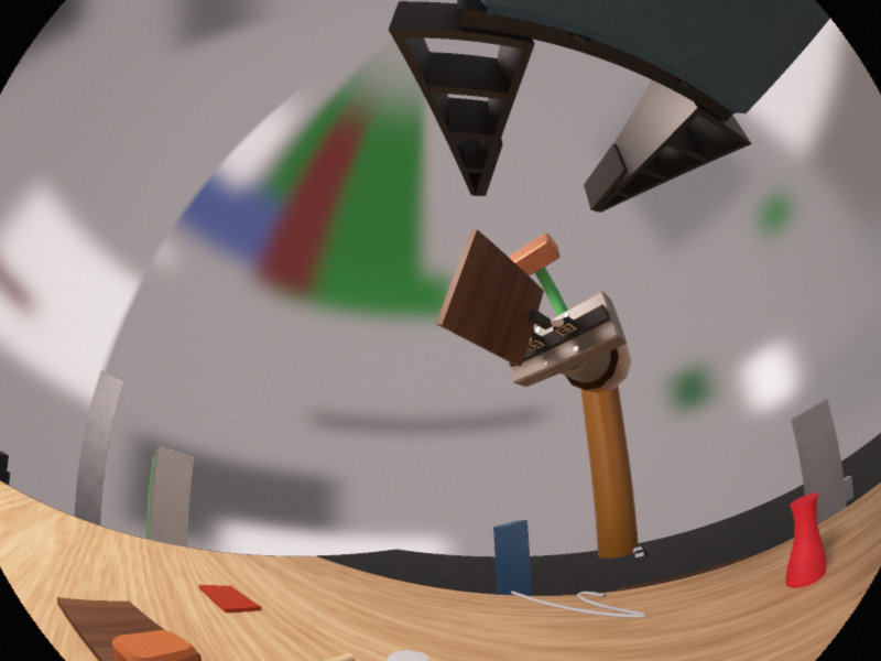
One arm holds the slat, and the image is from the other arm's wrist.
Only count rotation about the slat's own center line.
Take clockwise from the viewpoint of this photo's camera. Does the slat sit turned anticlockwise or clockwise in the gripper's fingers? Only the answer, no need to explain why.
Clockwise
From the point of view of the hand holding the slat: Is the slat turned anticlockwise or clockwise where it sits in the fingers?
Anticlockwise
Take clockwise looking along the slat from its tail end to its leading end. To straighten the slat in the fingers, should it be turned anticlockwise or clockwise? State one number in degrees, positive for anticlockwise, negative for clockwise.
-31
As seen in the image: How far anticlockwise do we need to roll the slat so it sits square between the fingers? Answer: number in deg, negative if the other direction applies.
+31
